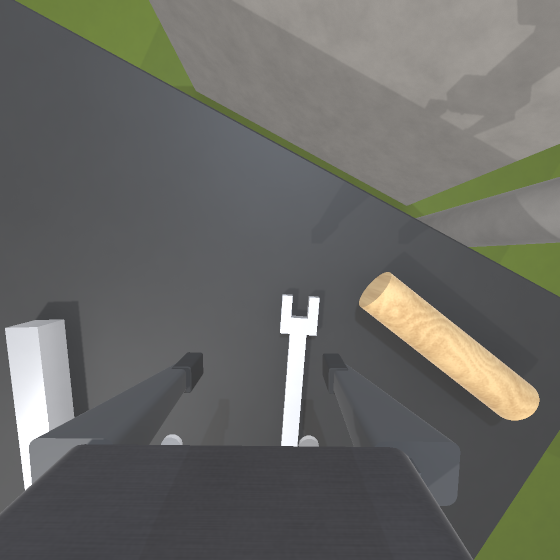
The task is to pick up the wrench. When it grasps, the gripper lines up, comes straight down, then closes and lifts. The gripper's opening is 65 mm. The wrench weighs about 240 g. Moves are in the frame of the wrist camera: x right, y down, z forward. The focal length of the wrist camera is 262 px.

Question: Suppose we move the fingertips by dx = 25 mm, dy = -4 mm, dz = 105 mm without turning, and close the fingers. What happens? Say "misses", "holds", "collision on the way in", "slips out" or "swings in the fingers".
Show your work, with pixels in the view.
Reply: Open fingertips: [262, 323] and [330, 324]
Their height above the table: 6 mm
Way in: clear.
The fingers overlap it by 3 mm from their tips.
Width at the pads: 34 mm
Once gripped, the pads press on it head-on.
Weight: about 240 g
Center of mass: [294, 382], 58 mm horizontally from the middle of where it's gripped
The pads can hold that.
Answer: holds
